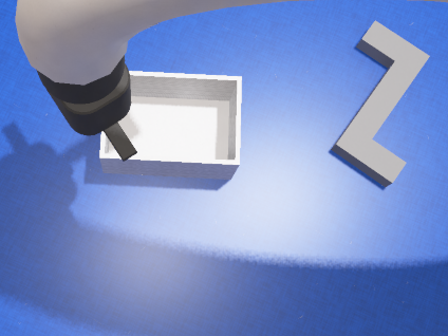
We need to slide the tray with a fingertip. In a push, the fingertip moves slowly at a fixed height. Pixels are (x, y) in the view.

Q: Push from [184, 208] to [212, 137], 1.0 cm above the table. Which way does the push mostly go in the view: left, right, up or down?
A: up

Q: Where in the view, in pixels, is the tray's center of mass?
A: [169, 128]

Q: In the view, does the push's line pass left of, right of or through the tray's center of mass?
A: Right of it

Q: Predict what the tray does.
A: It slides, and turns counterclockwise by about 40° (seen from above).
